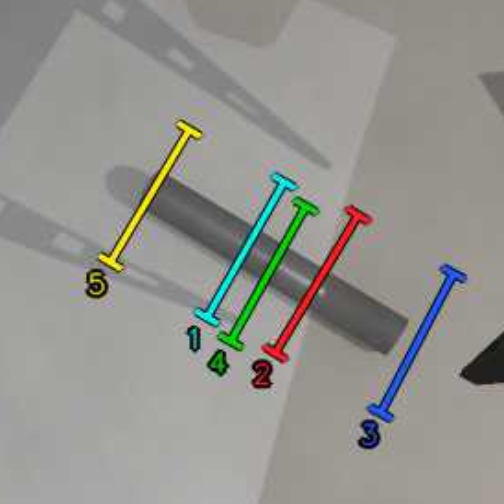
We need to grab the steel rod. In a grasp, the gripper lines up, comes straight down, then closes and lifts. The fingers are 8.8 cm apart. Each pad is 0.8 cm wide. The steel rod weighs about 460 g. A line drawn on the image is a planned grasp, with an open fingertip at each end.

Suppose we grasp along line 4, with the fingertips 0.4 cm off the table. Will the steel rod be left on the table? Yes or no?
No
